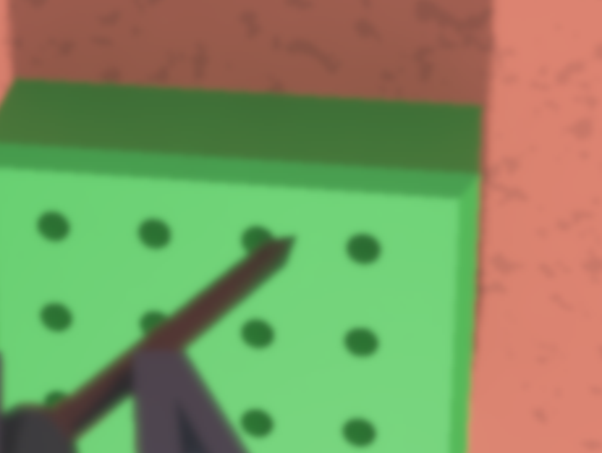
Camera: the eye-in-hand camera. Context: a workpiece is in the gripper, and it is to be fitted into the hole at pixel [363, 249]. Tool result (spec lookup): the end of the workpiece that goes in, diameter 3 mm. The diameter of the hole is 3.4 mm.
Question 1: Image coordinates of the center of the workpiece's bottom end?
x=294, y=237
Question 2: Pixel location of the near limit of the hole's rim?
x=366, y=233
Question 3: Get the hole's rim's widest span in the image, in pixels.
37
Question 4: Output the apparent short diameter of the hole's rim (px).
32
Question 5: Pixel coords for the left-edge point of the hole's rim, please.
x=345, y=245
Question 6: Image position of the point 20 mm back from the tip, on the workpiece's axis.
x=194, y=318
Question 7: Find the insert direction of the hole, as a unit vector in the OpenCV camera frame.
[0.21, -0.32, 0.92]
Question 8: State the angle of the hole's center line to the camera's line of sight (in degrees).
28
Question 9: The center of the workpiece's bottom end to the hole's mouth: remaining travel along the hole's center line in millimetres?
7 mm
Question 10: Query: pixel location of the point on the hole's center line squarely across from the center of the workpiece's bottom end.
x=357, y=285
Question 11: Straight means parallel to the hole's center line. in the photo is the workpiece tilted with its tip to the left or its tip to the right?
right
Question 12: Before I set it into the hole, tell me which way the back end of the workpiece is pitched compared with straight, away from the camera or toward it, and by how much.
Toward the camera by 3°
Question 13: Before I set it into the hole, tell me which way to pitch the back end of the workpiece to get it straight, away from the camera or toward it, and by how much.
Away from the camera by 3°
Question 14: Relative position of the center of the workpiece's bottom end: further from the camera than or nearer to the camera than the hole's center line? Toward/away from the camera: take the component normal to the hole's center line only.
Nearer
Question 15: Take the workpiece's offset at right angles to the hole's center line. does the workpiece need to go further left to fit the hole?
no
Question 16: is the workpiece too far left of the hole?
yes
